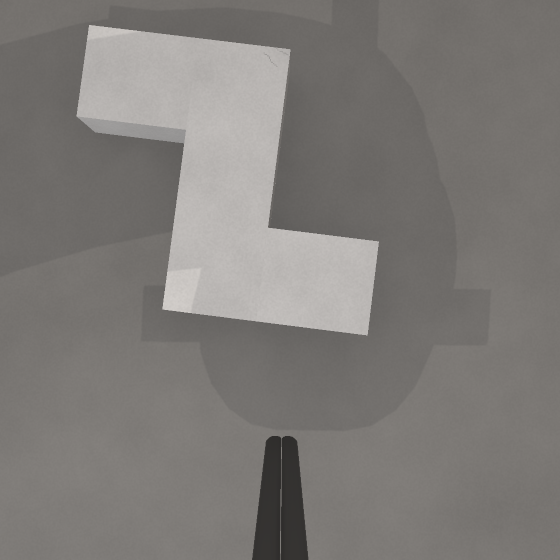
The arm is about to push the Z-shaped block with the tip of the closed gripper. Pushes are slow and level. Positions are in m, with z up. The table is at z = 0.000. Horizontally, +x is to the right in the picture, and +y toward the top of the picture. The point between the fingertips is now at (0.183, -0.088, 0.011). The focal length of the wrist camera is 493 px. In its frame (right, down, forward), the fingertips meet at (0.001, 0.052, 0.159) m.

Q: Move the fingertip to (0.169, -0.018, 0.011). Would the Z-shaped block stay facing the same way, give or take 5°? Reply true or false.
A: true
